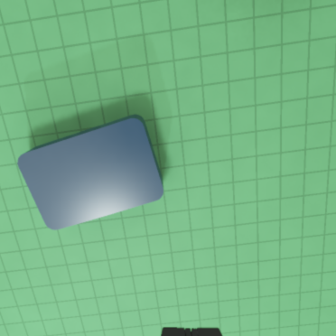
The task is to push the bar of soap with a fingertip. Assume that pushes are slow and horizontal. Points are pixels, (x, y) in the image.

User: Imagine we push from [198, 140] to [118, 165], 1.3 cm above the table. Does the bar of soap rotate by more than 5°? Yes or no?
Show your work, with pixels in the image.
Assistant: In the image, it goes mostly left.
The center of mass is at [94, 173].
The push's line passes through the center of mass.
Pushing left, through the center of mass, slides it with almost no turn.
Answer: No
